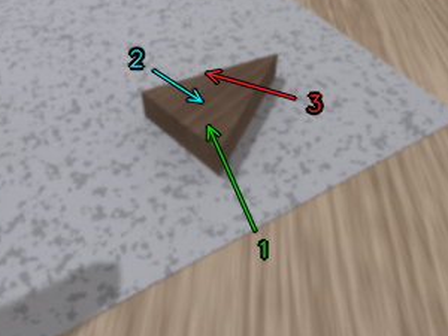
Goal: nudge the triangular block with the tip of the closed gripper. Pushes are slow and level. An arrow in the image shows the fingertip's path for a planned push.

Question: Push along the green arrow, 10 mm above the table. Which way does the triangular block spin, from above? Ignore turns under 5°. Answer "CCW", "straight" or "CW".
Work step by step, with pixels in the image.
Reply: The push goes from [255, 231] to [208, 126].
In the image, it goes mostly up.
The center of mass is at [214, 107].
The push's line passes left of the center of mass.
Pushing up, left of the center of mass, turns it clockwise.
Answer: CW
